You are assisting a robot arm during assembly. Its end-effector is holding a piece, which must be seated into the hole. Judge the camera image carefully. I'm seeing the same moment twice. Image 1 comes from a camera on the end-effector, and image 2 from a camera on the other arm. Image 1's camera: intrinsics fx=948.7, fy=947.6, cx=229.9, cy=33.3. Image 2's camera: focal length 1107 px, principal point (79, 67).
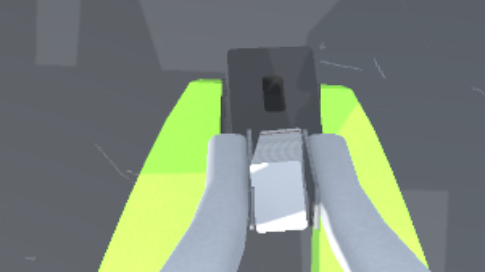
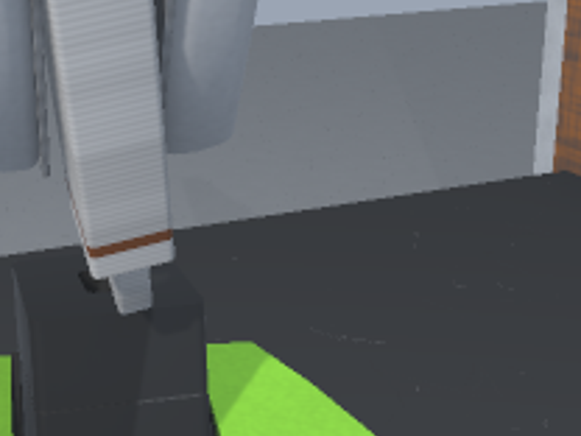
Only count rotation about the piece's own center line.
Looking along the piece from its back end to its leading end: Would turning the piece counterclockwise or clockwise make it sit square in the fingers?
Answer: clockwise
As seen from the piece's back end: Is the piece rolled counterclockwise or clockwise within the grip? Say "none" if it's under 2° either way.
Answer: counterclockwise
